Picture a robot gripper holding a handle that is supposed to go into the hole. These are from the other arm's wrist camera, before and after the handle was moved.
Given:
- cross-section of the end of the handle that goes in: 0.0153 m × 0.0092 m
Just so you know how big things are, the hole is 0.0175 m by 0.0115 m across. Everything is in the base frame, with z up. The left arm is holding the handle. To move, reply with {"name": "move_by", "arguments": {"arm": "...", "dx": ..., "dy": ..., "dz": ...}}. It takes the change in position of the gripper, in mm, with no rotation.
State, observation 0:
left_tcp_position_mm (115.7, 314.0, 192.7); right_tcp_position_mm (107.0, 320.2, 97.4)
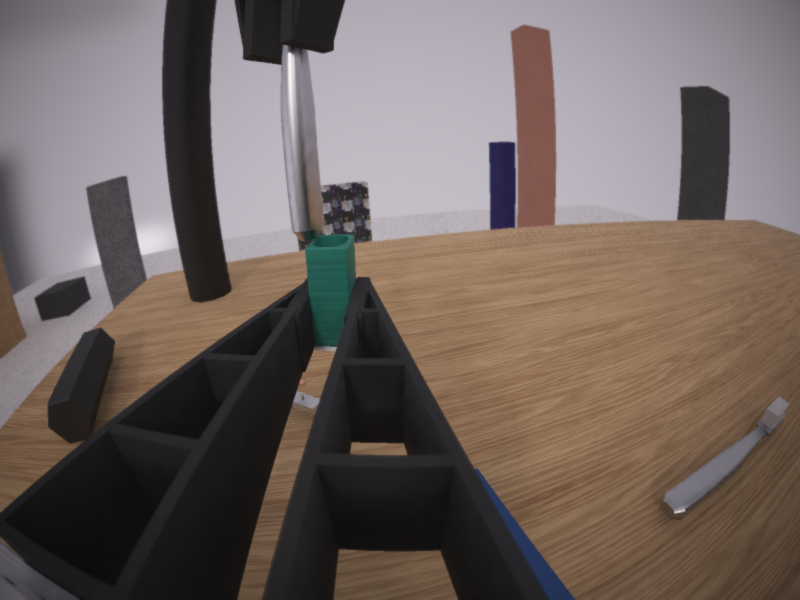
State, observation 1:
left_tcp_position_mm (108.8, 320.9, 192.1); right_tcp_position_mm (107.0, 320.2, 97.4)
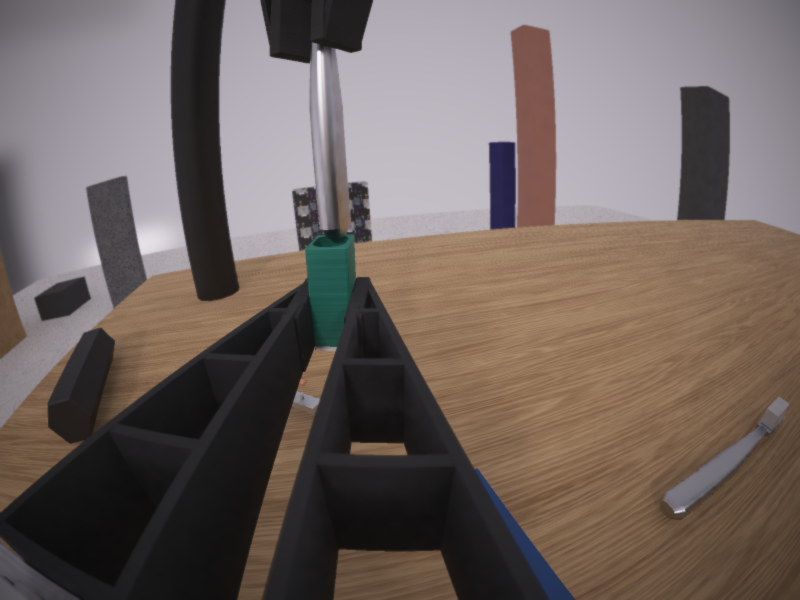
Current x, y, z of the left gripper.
(108.8, 320.9, 192.1)

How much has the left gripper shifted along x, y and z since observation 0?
(-6.9, 6.9, -0.6)

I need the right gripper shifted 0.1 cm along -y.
{"name": "move_by", "arguments": {"arm": "right", "dx": 0.0, "dy": -1.0, "dz": 0.0}}
